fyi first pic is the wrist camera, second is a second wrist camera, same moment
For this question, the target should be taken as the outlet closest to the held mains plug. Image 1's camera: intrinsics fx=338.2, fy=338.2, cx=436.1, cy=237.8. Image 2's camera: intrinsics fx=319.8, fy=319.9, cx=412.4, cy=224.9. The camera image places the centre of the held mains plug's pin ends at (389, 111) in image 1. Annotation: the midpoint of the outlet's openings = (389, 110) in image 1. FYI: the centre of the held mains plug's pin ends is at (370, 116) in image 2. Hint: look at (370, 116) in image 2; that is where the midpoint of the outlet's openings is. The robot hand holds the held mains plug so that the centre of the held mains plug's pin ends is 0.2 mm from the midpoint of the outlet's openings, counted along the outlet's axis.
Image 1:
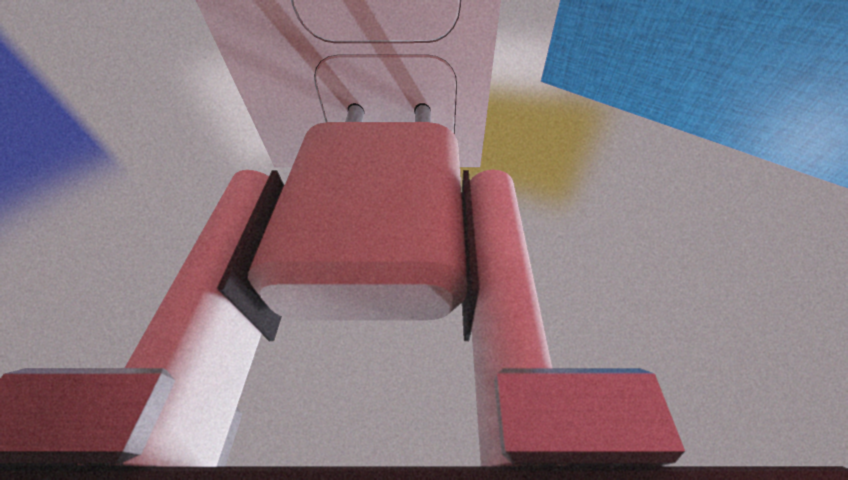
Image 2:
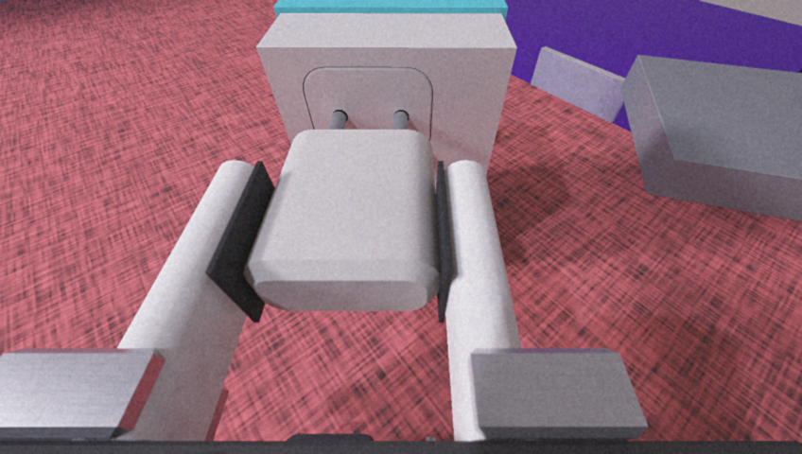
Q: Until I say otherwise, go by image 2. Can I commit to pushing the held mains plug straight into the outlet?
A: Yes. It's lined up and straight, so push it straight in.
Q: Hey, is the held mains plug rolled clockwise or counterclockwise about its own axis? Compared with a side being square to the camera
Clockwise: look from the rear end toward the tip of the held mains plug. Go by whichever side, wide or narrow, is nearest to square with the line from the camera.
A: counterclockwise
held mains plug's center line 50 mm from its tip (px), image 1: (367, 252)
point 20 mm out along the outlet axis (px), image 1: (382, 154)
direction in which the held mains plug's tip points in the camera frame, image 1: [0.00, -0.78, 0.63]
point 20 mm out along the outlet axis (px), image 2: (364, 158)
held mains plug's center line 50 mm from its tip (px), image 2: (350, 249)
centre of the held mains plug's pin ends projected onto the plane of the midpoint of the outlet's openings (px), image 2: (370, 116)
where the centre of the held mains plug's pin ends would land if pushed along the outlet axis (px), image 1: (389, 111)
